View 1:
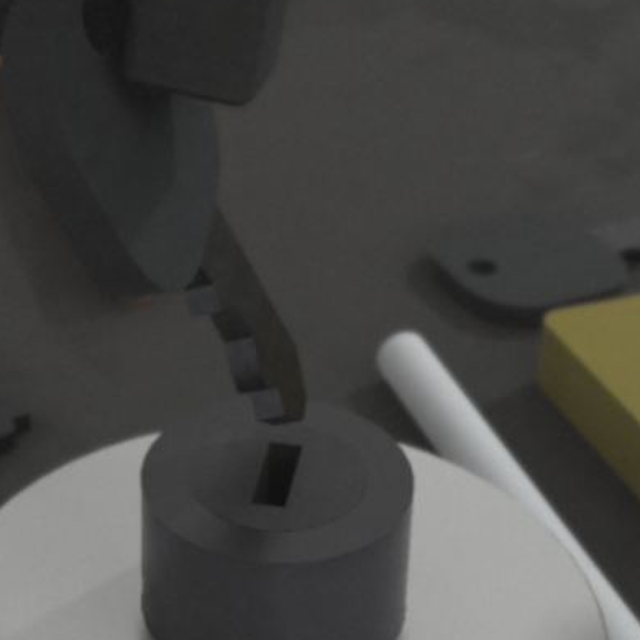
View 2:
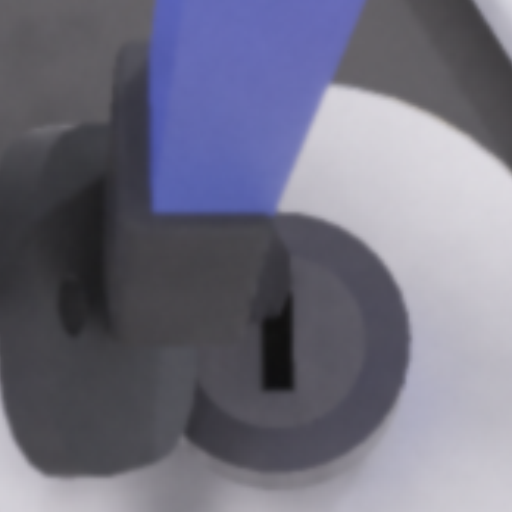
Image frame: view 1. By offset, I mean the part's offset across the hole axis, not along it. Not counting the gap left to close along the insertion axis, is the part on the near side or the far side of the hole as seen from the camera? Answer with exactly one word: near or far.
far
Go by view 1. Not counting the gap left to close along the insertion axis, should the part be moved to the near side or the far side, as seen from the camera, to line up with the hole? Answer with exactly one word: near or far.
near
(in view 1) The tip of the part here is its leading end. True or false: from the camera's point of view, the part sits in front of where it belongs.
False
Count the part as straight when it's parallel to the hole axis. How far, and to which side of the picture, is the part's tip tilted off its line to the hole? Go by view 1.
24° to the right
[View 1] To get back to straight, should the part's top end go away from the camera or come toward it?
Away
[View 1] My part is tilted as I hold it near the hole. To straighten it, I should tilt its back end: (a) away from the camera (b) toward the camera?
a
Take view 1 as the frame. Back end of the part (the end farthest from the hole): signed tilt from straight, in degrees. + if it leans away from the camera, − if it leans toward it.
-11°
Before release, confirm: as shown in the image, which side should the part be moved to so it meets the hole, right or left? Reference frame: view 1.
Left
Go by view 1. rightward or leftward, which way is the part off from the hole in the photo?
rightward
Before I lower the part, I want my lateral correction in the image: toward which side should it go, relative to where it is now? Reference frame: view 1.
The left.
